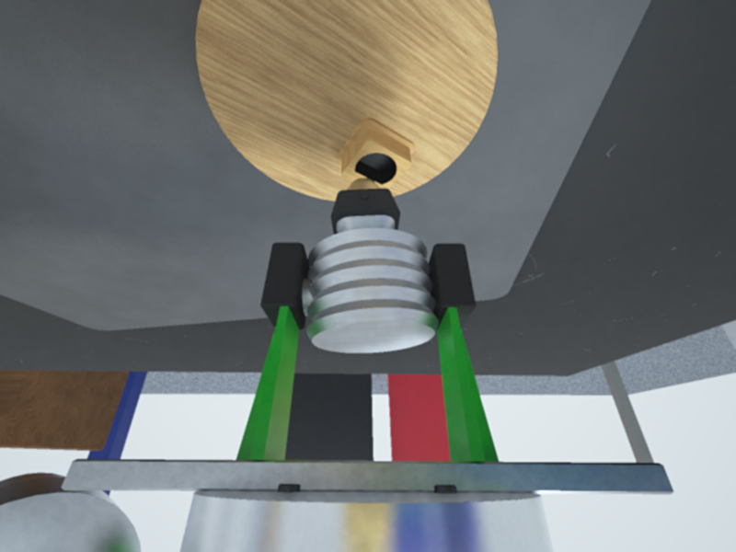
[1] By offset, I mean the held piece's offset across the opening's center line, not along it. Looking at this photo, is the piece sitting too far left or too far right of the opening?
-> It's sitting too far left.
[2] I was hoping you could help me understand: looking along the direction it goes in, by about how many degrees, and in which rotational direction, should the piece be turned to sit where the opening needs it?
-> 33° clockwise
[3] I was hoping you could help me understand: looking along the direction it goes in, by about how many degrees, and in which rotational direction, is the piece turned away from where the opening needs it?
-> 33° counterclockwise
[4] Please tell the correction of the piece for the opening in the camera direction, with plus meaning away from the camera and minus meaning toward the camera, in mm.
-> +4 mm
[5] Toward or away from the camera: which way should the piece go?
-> Away from the camera
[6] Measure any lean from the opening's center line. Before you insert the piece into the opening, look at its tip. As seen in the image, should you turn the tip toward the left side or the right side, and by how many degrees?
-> The right side, 2 degrees
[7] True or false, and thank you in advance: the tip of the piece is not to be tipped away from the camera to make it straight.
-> False
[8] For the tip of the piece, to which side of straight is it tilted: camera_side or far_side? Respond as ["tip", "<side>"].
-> ["tip", "camera_side"]
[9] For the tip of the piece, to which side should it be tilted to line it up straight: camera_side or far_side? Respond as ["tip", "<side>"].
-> ["tip", "far_side"]
